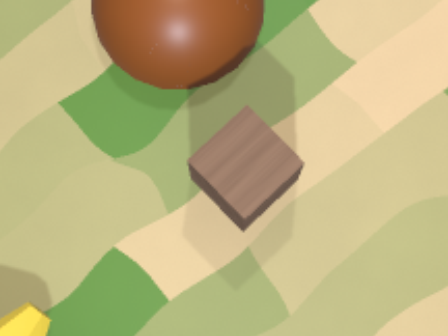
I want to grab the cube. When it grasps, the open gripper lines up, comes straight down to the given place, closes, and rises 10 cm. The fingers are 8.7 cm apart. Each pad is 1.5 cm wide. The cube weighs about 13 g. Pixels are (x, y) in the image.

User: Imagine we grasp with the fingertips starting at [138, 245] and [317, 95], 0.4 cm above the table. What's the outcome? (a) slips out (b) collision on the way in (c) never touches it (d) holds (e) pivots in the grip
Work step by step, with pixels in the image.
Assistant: Way in: clear.
The fingers overlap it by 2.4 cm from their tips.
Width at the pads: 2.8 cm
Once gripped, the pads press on it head-on.
Weight: about 13 g
Center of mass: [244, 170], 0.6 cm horizontally from the middle of where it's gripped
The pads can hold that.
Answer: d
